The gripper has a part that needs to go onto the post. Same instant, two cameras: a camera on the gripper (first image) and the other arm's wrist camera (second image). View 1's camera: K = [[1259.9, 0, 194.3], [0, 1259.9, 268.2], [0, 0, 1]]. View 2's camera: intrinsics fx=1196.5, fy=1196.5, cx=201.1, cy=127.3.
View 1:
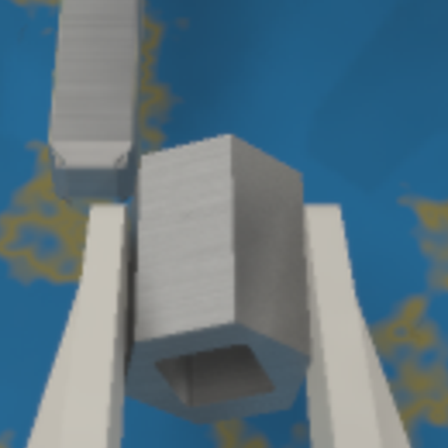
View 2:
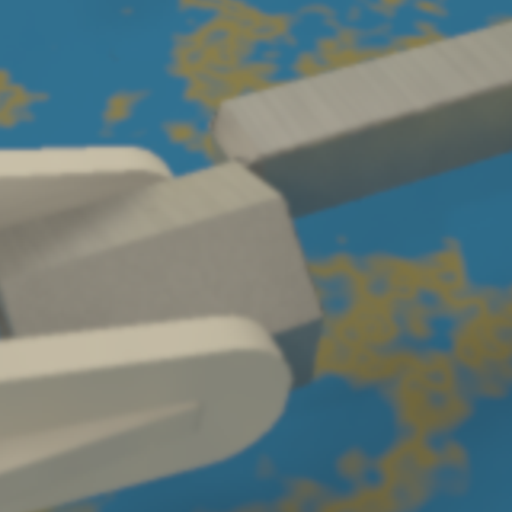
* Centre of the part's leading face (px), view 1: (213, 192)
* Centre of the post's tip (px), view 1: (92, 183)
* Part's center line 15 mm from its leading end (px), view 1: (214, 303)
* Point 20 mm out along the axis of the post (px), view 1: (82, 334)
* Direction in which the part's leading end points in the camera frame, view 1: [0.00, -0.81, 0.59]
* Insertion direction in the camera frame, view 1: [0.00, -0.81, 0.59]
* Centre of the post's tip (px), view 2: (223, 170)
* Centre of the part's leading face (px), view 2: (275, 269)
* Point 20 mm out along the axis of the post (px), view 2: (20, 230)
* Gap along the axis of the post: 1 mm
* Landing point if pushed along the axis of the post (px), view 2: (284, 266)
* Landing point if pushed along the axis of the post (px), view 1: (213, 186)

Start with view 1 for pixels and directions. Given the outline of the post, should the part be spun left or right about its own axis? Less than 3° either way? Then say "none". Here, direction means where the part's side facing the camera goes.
Right

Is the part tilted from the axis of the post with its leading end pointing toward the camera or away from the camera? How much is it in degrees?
0.0°

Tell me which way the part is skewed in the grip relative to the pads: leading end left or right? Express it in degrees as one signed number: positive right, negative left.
0.0
